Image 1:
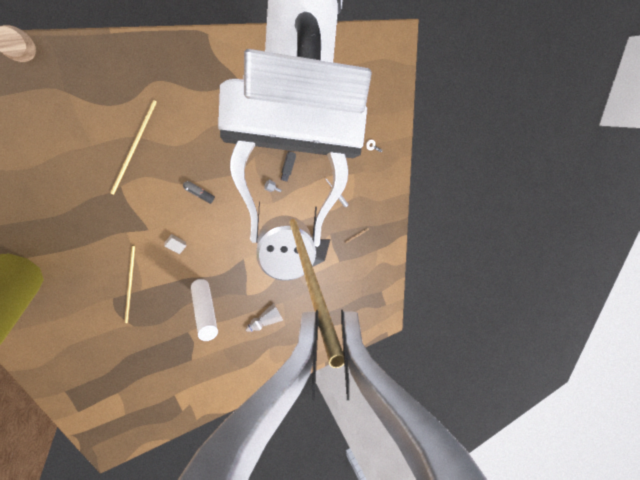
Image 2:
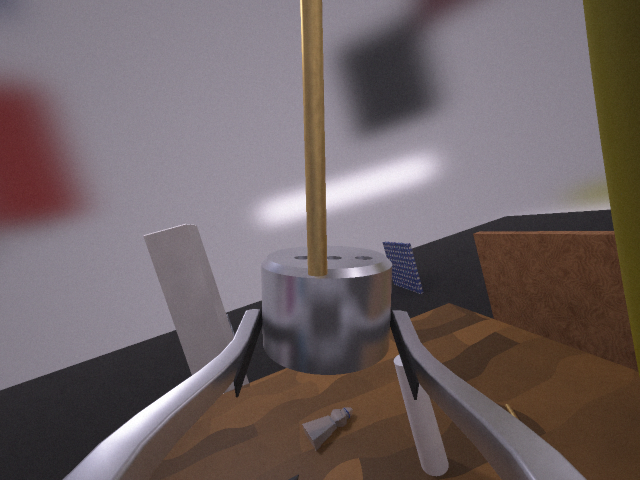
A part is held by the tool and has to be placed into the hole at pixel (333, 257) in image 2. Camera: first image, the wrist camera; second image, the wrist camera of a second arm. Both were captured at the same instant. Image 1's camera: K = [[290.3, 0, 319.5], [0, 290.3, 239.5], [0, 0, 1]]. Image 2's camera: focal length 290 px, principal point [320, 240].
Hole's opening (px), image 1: [284, 249]
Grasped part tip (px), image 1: [292, 222]
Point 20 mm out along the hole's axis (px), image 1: [285, 259]
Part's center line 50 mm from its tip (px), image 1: [301, 247]
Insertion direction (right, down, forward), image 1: [-0.16, -0.35, 0.92]
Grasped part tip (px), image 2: [317, 273]
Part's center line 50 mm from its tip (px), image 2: [313, 78]
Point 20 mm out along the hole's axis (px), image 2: [333, 200]
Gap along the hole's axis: 0.2 mm
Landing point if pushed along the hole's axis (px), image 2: [317, 274]
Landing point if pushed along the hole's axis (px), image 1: [292, 221]
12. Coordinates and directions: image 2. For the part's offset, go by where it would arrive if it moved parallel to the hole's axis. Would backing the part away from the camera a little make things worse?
No
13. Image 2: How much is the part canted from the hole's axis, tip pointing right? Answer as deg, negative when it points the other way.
+1
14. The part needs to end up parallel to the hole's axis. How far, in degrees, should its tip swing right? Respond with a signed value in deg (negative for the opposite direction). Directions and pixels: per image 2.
-1
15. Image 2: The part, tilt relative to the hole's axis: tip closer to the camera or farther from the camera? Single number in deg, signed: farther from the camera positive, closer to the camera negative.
-1
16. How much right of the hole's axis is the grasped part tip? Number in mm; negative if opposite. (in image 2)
-4.7
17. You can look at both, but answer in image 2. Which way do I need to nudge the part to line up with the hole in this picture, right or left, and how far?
Right, 4.7 mm
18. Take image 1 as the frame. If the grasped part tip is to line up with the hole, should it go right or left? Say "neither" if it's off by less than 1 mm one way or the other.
Left
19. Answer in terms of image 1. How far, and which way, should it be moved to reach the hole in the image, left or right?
10.4 mm left
